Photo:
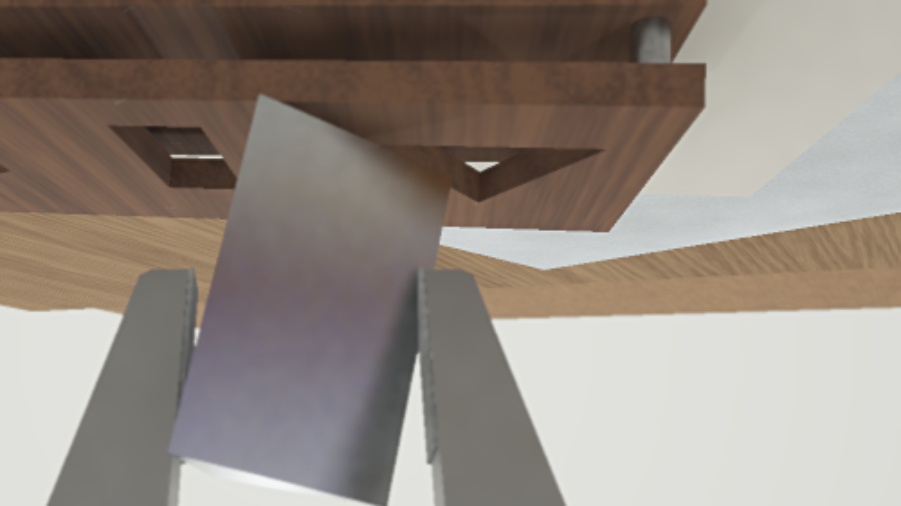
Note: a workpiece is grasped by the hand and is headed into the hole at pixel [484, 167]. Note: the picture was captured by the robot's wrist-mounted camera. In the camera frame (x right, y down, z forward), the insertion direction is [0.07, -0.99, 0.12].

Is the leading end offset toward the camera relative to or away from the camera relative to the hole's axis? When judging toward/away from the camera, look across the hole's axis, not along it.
Toward

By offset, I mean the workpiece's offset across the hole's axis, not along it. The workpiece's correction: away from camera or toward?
Away from the camera.

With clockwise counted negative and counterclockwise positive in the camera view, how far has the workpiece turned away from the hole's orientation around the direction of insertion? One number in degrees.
-33°

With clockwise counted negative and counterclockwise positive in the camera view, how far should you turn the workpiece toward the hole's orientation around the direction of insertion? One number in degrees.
+33°

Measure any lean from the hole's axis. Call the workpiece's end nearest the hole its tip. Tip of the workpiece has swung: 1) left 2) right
2

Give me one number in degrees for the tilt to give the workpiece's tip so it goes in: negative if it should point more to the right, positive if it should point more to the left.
+8°

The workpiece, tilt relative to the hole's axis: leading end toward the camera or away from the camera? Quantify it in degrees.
7 degrees away

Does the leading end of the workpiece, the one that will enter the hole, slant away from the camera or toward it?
away
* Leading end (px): (331, 156)
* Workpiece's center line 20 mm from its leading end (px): (301, 286)
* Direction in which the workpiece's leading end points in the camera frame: [0.22, -0.95, 0.22]
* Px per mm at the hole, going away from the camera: 2.1
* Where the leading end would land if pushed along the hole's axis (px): (333, 135)
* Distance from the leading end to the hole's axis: 26 mm
